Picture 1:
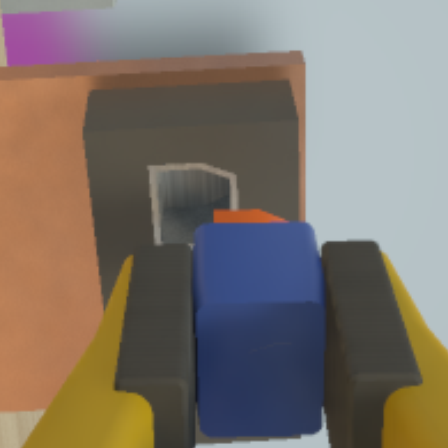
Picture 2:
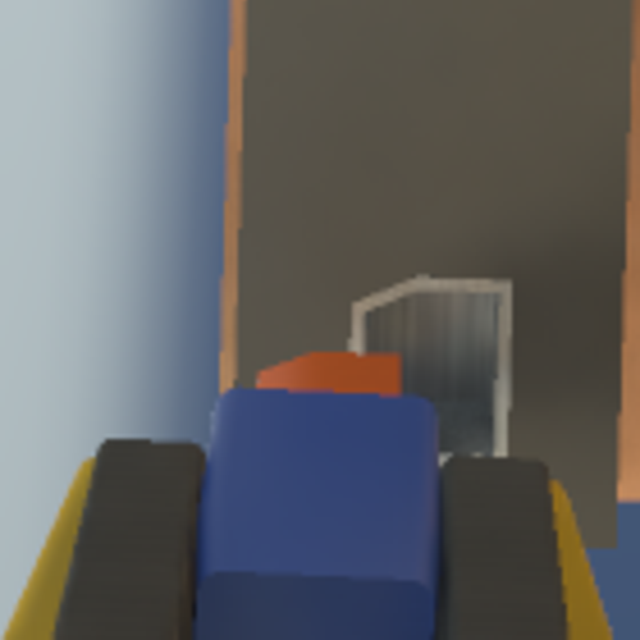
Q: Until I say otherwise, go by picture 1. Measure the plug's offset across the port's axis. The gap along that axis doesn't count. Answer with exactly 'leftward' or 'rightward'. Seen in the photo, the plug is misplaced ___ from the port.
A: rightward
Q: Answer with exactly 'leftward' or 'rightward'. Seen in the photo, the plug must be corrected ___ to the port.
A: leftward
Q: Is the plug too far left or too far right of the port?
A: right
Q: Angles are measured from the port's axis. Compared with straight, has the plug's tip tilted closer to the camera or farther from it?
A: Farther from the camera.
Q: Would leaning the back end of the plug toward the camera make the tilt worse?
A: Yes
